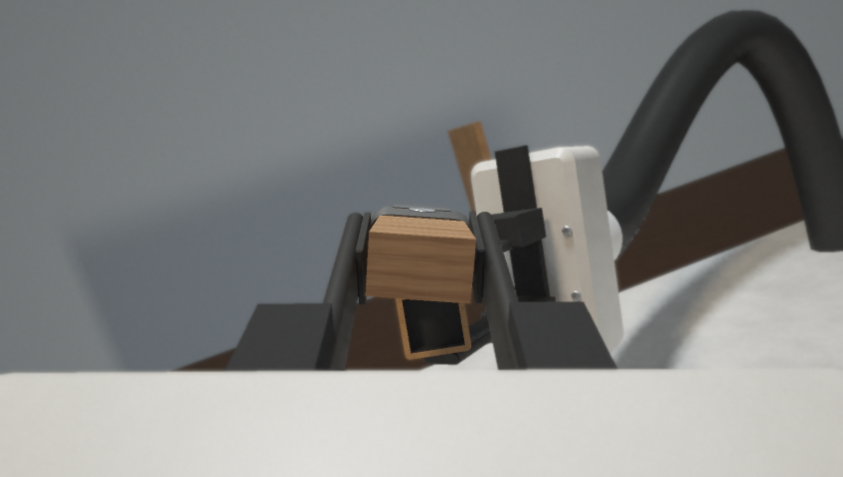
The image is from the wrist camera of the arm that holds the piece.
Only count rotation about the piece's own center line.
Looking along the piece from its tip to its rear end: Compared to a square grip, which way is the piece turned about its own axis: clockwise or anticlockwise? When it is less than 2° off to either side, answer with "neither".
Anticlockwise
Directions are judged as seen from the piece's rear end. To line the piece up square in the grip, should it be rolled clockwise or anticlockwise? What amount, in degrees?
Anticlockwise, 4°
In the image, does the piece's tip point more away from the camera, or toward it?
Away
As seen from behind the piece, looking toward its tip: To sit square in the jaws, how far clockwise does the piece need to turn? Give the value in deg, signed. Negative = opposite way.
-4
